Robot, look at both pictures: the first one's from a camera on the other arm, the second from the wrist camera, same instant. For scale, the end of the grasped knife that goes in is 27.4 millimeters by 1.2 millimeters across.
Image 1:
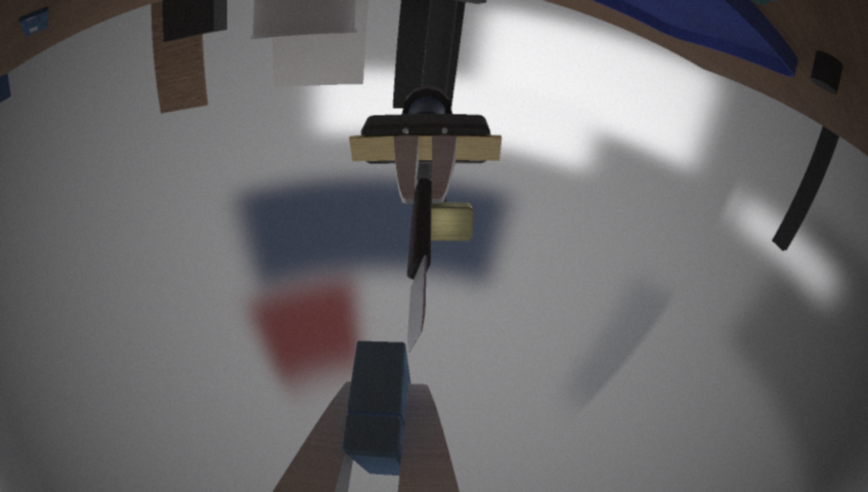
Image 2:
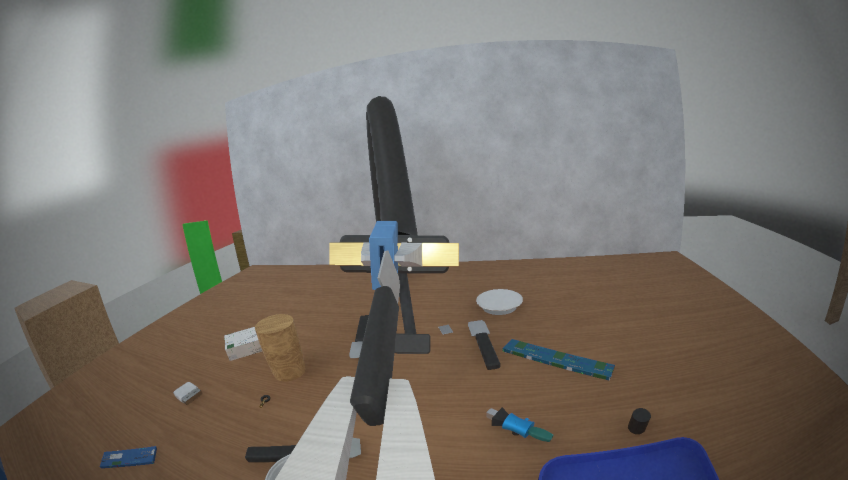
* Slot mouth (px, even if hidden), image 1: (387, 368)
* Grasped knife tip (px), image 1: (415, 342)
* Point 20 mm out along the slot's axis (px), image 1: (391, 328)
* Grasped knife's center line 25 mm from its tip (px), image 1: (417, 299)
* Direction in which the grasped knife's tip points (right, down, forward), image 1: [-0.01, 0.70, -0.71]
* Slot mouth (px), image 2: (382, 264)
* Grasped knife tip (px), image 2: (393, 263)
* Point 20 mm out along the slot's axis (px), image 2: (378, 277)
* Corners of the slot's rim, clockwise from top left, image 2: (379, 246), (383, 246), (385, 282), (380, 282)
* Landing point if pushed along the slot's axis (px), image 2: (395, 253)
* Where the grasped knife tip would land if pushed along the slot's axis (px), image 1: (413, 378)

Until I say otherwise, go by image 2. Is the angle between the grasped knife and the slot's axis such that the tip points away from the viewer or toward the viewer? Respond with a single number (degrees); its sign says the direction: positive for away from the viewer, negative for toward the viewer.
-2

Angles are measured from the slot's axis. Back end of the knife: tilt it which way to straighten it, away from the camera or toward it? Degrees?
Toward the camera, 2°

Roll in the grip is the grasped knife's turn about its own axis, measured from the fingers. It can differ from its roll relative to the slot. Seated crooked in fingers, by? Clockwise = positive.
-18°

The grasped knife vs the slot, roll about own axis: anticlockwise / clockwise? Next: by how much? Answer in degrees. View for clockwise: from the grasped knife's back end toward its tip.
18° anticlockwise

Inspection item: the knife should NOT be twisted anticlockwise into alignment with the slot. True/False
True

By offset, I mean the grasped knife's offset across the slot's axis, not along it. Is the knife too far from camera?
No

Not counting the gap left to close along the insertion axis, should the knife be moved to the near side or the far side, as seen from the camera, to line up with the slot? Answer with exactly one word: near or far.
far

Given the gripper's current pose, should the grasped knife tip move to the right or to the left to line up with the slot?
Left

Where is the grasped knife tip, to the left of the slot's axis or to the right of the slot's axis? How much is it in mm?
7 mm right

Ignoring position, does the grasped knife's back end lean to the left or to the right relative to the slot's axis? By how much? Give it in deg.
1° right
